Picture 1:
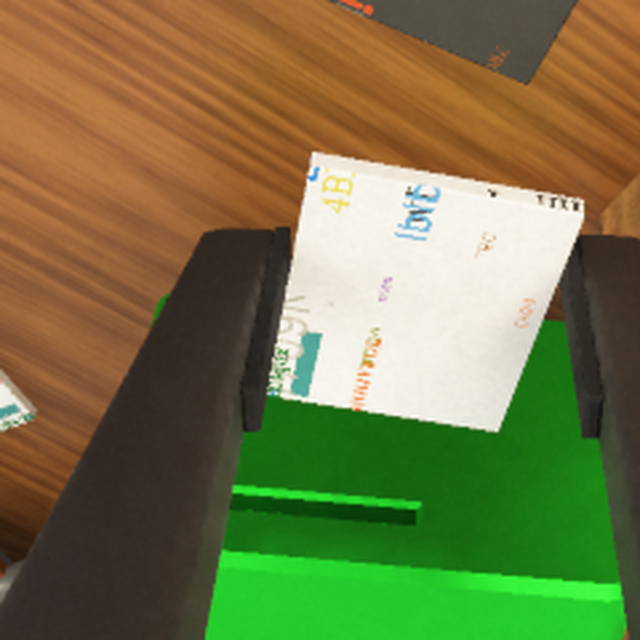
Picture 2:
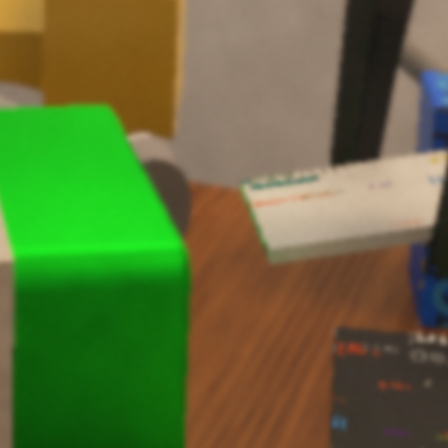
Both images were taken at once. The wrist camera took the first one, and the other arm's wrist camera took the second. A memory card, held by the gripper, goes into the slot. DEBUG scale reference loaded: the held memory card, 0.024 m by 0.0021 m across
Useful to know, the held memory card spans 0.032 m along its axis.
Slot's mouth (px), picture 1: [306, 504]
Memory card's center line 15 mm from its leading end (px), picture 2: [360, 204]

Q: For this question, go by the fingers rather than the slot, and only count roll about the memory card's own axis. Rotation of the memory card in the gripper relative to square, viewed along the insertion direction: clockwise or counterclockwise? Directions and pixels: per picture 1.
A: Clockwise
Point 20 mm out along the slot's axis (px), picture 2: [271, 200]
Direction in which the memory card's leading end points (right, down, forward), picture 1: [-0.19, 0.66, 0.73]
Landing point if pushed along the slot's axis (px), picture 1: [370, 510]

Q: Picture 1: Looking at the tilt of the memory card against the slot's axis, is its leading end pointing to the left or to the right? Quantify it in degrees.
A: 5.7° left

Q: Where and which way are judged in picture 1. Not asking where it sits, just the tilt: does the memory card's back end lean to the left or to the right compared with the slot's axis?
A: Right
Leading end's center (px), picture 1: [383, 406]
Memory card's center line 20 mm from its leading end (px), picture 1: [421, 276]
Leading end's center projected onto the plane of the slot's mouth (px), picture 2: [144, 224]
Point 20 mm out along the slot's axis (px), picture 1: [317, 367]
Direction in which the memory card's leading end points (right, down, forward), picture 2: [-0.99, 0.14, -0.03]
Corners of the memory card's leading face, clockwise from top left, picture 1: [268, 380], [497, 416], [497, 433], [266, 396]
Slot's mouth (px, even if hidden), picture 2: [134, 205]
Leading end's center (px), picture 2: [254, 220]

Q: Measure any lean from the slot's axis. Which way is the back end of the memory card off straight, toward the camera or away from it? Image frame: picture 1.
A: Toward the camera, by 8.8°.

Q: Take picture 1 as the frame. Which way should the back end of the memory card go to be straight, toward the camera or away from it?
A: Away from the camera, by 8.8°.

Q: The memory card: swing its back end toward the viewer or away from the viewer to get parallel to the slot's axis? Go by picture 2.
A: Away
